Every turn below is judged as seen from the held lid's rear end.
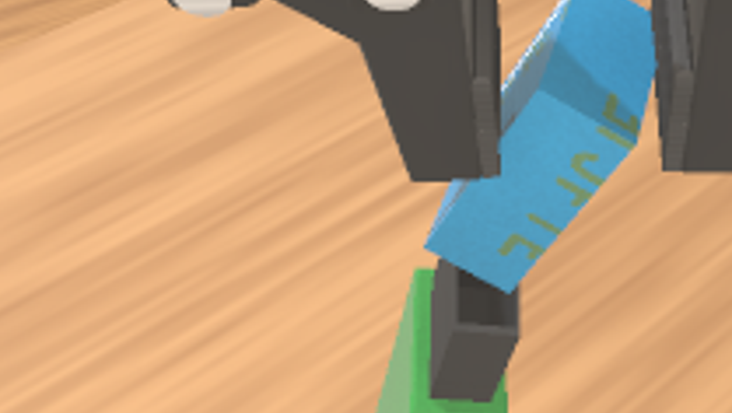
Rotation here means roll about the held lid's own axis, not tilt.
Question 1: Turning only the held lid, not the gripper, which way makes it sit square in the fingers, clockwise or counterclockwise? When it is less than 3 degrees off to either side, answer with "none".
counterclockwise
